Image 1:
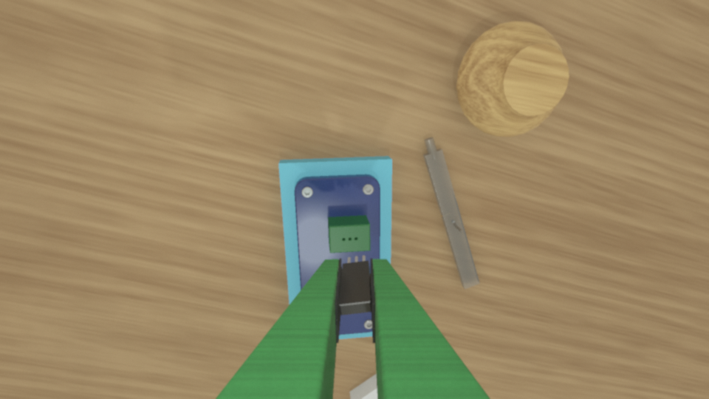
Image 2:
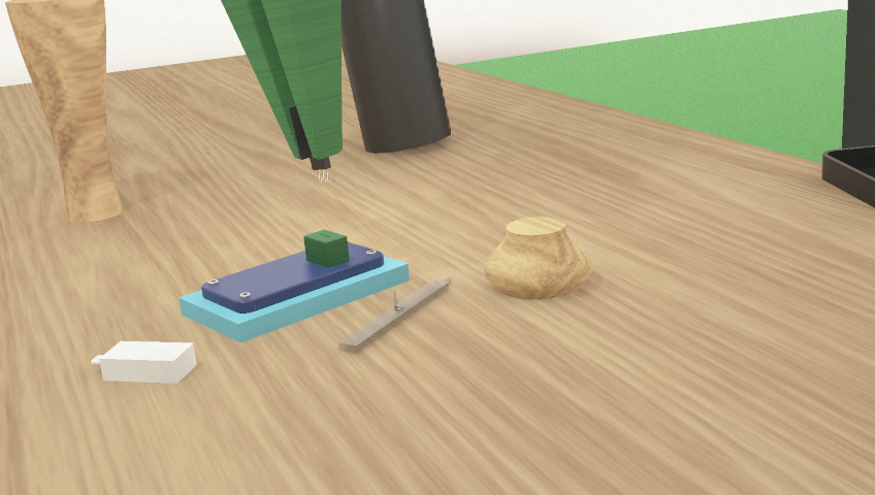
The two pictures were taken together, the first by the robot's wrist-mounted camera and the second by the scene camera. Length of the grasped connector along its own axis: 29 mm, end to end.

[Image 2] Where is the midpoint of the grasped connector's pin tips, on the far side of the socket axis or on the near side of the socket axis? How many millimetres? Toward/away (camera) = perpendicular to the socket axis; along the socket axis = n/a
1.9 mm to the far side
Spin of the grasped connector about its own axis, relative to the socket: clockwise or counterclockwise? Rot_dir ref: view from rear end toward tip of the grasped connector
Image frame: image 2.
counterclockwise
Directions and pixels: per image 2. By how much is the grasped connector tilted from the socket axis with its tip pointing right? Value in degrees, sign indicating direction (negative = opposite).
7
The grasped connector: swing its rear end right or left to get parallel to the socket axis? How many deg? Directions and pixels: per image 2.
7 degrees right
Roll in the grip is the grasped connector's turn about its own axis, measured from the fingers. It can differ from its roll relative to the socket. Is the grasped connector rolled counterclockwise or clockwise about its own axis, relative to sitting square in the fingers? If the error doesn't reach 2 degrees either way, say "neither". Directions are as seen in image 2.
counterclockwise
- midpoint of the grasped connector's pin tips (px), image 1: [356, 257]
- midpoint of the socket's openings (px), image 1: [350, 239]
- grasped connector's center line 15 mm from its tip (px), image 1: [356, 281]
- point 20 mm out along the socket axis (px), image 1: [355, 260]
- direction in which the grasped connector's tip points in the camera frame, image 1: [0.01, -0.34, 0.94]
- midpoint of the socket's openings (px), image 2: [325, 235]
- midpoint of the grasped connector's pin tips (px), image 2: [324, 181]
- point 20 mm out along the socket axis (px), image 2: [320, 192]
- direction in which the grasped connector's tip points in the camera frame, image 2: [0.20, 0.95, 0.25]
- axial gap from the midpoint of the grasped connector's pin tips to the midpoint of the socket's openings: 24.0 mm
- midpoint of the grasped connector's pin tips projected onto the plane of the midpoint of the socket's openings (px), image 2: [330, 233]
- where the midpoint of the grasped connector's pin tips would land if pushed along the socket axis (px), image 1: [349, 231]
